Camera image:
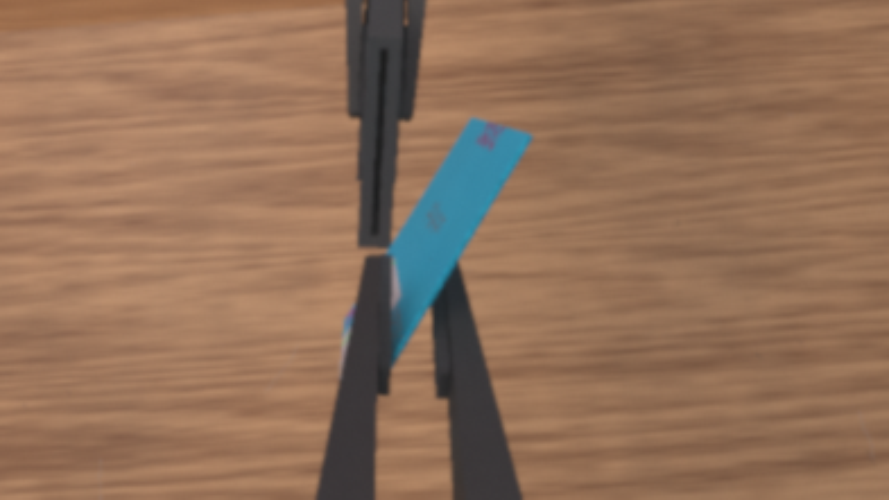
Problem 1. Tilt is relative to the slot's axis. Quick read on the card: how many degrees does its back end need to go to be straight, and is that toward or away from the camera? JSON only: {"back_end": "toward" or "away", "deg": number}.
{"back_end": "away", "deg": 25.7}
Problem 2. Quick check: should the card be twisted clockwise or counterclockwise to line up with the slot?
counterclockwise
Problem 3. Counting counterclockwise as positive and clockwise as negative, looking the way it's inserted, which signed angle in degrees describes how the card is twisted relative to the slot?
-31.1°
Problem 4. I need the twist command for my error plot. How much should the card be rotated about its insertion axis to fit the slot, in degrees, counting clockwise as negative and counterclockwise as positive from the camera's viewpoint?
31.1°
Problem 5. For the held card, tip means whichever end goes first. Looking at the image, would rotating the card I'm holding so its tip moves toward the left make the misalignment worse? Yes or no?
Yes
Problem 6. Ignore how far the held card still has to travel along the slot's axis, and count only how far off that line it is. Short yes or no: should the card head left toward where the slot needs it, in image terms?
Yes
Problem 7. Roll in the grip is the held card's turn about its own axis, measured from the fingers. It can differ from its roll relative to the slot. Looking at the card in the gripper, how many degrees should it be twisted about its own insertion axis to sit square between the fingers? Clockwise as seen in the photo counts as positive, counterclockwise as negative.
-30.9°
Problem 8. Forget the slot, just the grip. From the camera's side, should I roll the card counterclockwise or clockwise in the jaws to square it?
counterclockwise
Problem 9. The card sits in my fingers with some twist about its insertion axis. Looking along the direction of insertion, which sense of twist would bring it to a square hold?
Counterclockwise
